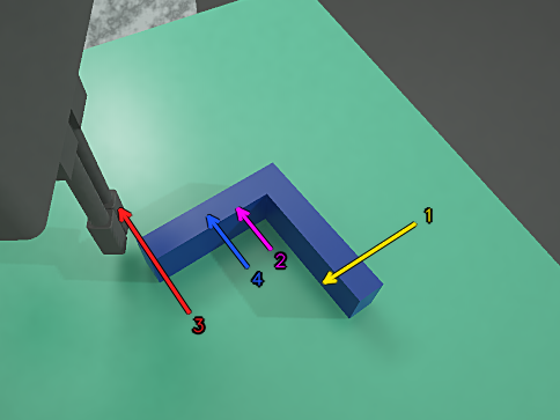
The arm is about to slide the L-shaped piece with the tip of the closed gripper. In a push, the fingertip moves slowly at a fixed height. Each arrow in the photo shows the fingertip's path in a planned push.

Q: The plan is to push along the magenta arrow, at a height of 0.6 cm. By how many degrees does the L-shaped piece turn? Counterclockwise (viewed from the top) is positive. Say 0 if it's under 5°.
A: 0
